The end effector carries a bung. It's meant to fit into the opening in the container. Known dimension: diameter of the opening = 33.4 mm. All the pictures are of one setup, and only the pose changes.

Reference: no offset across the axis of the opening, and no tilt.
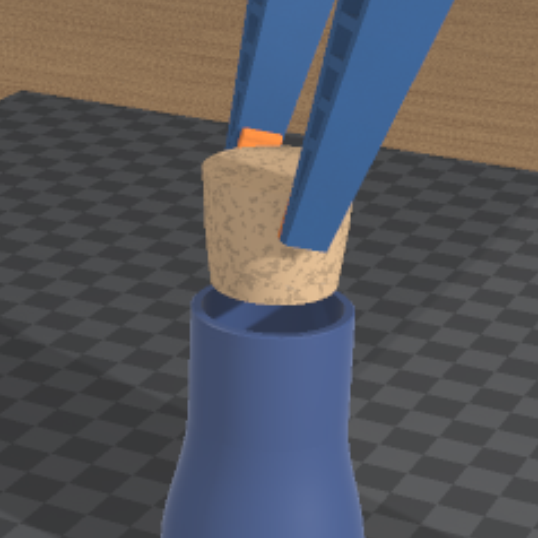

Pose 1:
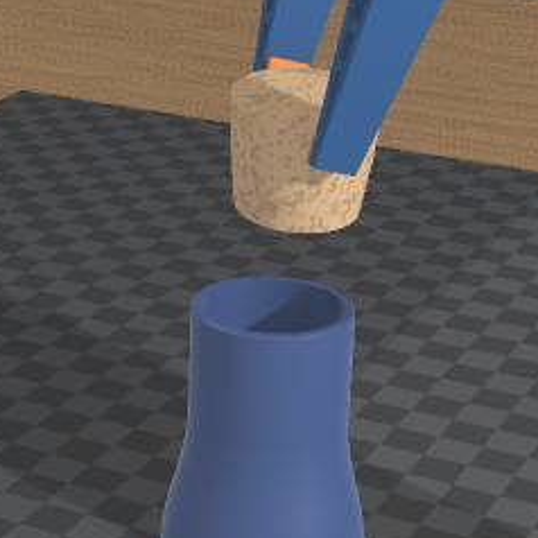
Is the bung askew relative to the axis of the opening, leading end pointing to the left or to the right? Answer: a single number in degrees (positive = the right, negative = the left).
-3
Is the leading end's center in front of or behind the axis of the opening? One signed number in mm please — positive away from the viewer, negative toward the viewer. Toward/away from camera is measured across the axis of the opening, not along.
11.6
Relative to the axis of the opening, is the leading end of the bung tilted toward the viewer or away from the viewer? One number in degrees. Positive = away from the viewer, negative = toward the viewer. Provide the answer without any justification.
7
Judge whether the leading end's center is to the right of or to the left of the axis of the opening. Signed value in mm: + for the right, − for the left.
4.4
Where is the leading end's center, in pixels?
(296, 204)
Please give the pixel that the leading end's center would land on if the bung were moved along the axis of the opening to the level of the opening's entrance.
(292, 288)
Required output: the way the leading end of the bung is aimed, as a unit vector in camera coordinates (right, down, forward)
[-0.02, 0.88, 0.48]

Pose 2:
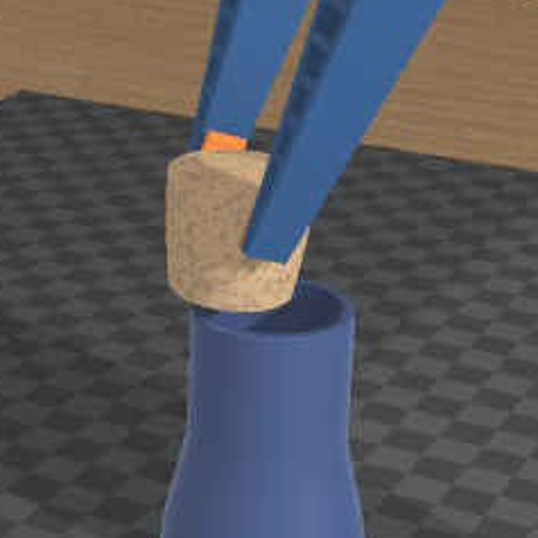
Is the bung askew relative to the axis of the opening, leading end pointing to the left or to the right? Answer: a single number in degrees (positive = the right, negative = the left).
-4
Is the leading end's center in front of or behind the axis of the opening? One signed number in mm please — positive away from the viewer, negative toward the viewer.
2.8
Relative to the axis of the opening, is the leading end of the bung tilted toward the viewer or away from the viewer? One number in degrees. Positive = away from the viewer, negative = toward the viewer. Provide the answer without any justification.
2
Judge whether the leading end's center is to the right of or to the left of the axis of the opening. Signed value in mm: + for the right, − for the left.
-10.0
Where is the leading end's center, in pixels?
(230, 285)
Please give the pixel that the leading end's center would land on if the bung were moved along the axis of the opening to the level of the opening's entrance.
(229, 299)
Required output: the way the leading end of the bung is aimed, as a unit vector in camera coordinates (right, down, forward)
[-0.06, 0.91, 0.41]
